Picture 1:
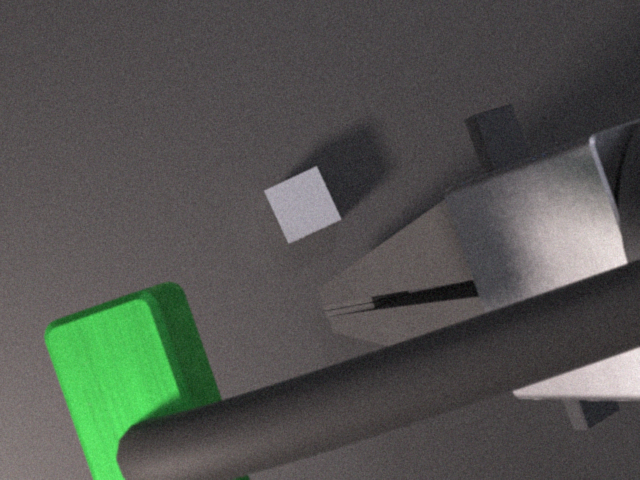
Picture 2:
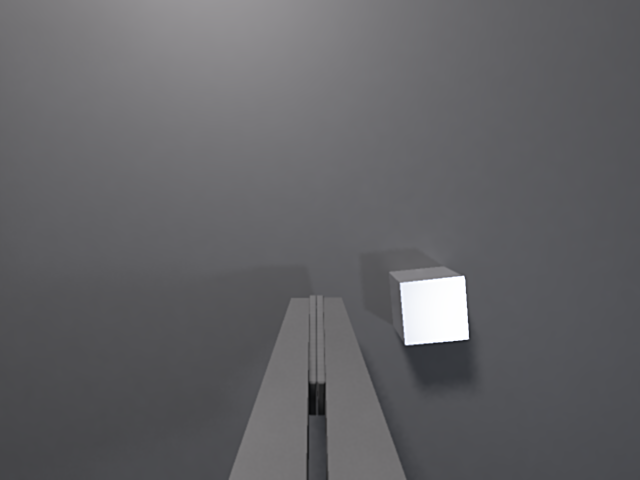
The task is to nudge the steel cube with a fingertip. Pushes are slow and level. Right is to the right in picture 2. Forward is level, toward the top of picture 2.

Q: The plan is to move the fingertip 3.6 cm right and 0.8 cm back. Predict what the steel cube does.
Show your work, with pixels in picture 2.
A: The push goes from (316, 311) to (408, 331).
In picture 2, it goes mostly right.
The center of mass is at (425, 303). Projected to the push's height, it's at (430, 307).
The push's line passes below the center of mass.
Pushing right, below the center of mass, turns it counterclockwise.
Answer: It slides, and turns counterclockwise by about 20° (seen from above).

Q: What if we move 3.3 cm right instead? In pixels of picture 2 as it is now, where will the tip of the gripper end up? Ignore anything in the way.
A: (401, 311)
